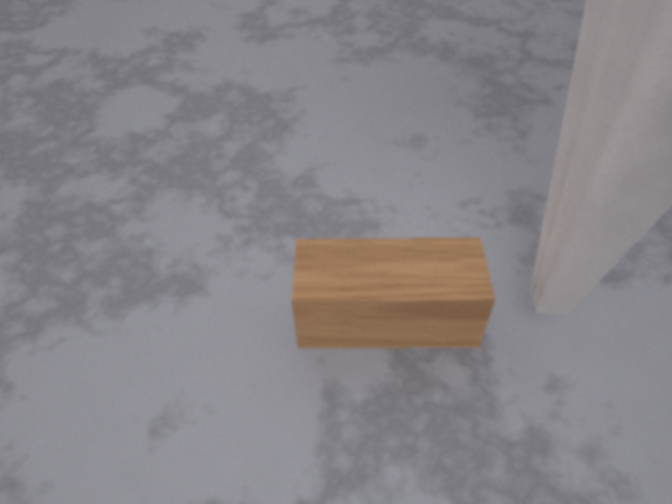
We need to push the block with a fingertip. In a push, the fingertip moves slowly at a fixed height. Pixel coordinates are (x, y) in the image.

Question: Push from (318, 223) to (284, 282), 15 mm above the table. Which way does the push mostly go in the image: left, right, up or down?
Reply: down

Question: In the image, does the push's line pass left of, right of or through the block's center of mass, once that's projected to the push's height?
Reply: Left of it

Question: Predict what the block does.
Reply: It slides, and turns counterclockwise by about 25° (seen from above).
